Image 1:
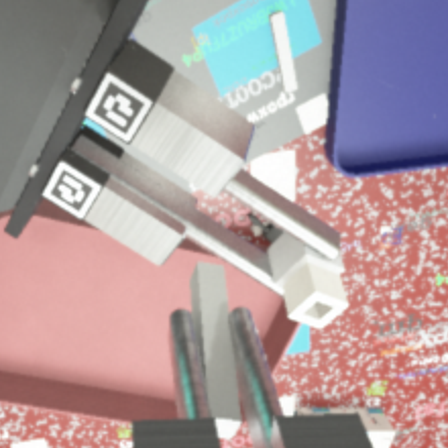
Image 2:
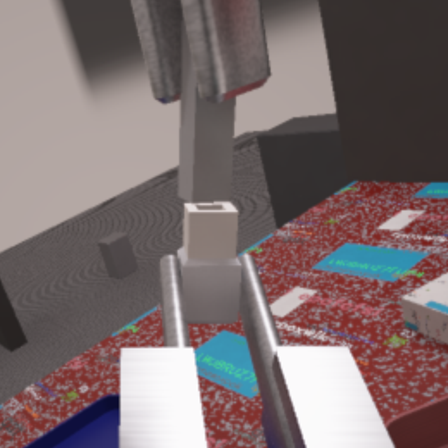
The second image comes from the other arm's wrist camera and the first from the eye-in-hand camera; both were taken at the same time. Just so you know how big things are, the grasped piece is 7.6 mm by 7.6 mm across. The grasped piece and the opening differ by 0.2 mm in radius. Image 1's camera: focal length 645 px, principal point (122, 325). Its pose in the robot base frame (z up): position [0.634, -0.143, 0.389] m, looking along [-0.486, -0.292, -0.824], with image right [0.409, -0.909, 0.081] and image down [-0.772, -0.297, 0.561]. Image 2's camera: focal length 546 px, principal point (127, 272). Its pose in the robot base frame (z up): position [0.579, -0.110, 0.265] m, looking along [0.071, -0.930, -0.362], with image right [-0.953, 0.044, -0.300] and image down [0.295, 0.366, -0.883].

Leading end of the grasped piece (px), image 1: (206, 272)
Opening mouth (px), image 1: (318, 310)
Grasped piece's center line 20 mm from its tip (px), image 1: (211, 328)
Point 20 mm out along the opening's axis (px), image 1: (331, 360)
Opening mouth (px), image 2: (210, 207)
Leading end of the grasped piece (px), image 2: (203, 198)
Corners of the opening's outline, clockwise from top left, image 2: (194, 204), (222, 204), (226, 209), (197, 210)
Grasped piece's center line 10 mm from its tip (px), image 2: (205, 145)
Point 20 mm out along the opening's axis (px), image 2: (213, 135)
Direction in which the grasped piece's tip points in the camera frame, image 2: [0.01, 0.94, 0.34]
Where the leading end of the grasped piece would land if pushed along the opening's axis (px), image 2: (201, 256)
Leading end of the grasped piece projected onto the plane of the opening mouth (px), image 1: (202, 243)
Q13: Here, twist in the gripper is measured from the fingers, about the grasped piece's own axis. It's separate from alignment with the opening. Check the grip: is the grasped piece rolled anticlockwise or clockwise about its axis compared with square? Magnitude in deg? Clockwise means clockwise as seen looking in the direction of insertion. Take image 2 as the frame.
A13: 13 degrees clockwise
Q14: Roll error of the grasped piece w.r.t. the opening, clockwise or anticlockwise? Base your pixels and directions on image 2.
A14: Anticlockwise
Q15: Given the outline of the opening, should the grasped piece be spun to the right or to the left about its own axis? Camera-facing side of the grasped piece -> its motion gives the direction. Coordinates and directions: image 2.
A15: Left
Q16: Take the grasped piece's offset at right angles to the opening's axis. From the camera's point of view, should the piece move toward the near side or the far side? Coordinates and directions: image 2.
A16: Toward the far side.
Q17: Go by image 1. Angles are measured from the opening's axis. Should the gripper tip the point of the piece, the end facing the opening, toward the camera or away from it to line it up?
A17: Toward the camera
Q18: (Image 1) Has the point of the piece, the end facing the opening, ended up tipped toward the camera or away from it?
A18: Away from it
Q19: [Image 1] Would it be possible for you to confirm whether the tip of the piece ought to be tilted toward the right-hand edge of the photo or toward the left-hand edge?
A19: It ought to be tilted toward the left-hand edge.
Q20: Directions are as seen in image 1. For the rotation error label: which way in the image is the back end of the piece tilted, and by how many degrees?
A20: Left, 2°
